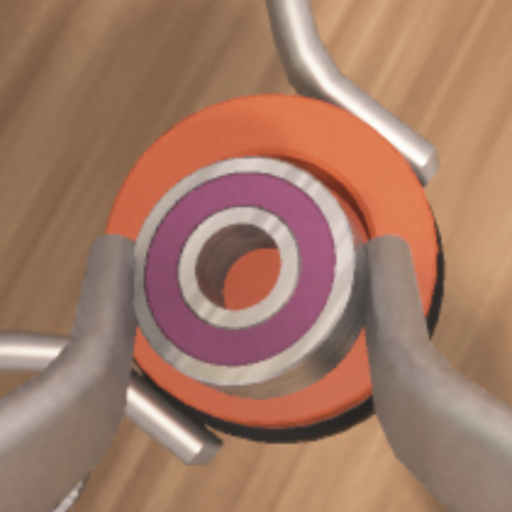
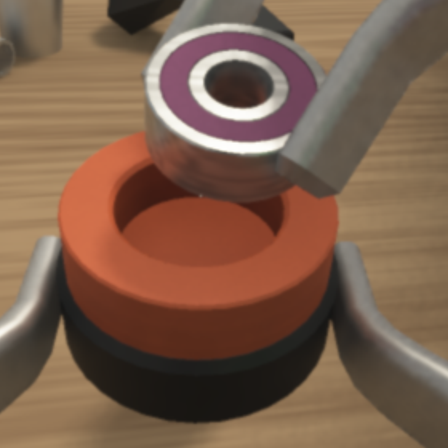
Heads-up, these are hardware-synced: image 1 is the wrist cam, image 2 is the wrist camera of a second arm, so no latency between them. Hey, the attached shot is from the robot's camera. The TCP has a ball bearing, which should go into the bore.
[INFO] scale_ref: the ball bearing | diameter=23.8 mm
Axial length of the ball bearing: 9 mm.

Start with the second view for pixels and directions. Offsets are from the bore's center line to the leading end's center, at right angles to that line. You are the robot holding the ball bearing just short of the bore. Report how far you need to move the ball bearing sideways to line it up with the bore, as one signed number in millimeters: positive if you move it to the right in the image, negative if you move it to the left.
-4.2 mm

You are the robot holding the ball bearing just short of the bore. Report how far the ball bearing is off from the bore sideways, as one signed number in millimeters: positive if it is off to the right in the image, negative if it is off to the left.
+4.2 mm

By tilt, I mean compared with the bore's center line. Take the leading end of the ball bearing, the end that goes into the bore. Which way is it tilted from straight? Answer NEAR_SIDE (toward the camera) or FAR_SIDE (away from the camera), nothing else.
FAR_SIDE

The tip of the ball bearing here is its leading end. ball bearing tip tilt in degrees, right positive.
-3

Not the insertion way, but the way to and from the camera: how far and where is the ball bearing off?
4.0 mm too far from the camera

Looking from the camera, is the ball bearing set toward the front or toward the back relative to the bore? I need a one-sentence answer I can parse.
It is set toward the back.

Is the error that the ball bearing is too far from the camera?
Yes
